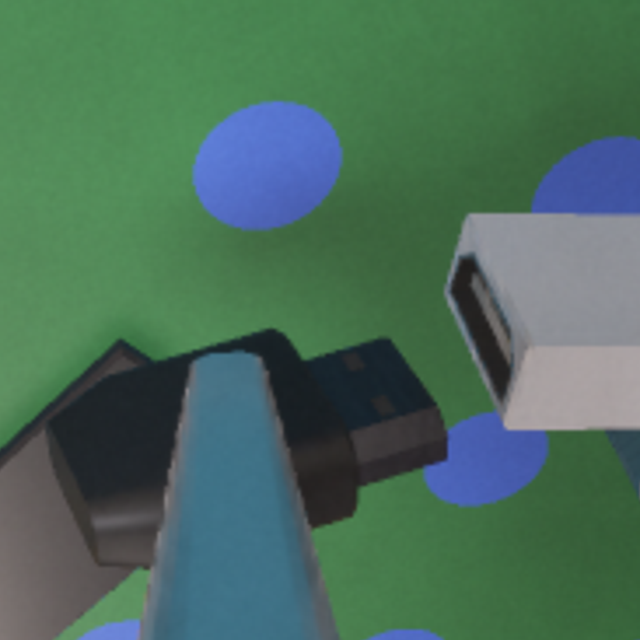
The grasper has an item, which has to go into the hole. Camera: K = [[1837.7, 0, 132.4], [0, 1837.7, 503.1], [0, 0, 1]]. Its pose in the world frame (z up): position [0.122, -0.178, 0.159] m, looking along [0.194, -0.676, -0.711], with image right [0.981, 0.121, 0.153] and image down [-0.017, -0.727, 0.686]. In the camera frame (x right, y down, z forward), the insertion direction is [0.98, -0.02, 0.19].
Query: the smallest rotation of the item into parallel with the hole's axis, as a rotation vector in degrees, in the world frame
[0, -10, -12]

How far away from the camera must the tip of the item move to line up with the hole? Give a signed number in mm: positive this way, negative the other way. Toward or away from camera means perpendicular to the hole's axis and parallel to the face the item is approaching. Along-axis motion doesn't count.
-8.3

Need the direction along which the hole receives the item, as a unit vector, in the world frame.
[1.00, 0.00, 0.00]

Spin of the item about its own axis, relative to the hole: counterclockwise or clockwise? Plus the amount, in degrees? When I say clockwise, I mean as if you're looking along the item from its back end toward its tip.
counterclockwise, 1.1°

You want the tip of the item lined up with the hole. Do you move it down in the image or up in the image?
up

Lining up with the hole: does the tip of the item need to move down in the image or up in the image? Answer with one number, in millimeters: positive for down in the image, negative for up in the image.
-5.9

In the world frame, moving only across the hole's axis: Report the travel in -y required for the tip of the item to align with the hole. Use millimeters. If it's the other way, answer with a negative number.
-9.8

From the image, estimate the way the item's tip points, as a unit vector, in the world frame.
[0.96, 0.21, -0.18]

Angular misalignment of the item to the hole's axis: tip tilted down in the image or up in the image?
up

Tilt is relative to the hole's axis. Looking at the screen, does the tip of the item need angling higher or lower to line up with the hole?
Lower
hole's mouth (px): (483, 318)
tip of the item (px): (413, 389)
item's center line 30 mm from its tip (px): (82, 489)
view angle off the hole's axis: 68.0°
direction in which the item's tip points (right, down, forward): [0.94, -0.29, 0.17]
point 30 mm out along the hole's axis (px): (121, 317)
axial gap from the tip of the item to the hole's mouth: 2.9 mm
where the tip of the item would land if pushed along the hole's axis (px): (445, 389)
